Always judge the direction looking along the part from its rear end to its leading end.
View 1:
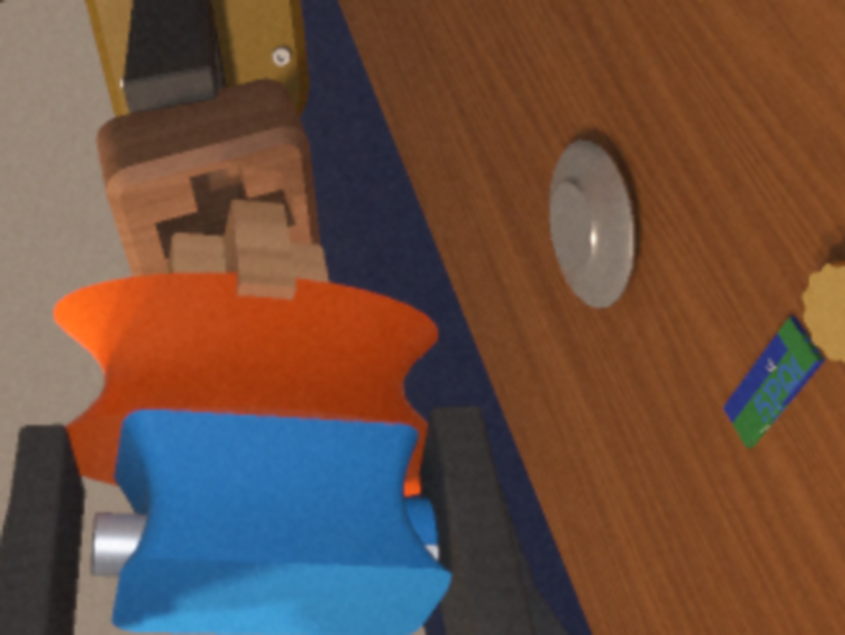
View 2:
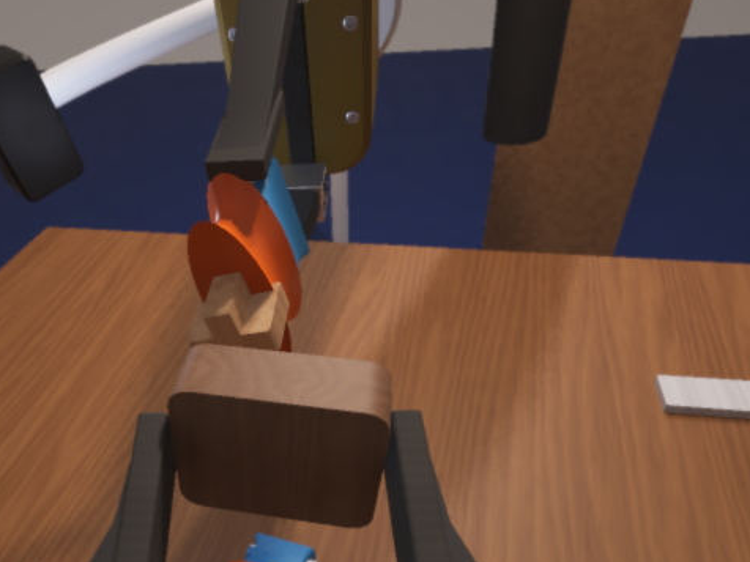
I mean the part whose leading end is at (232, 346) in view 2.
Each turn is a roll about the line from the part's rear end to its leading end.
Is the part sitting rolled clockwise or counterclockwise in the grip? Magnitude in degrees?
12 deg clockwise
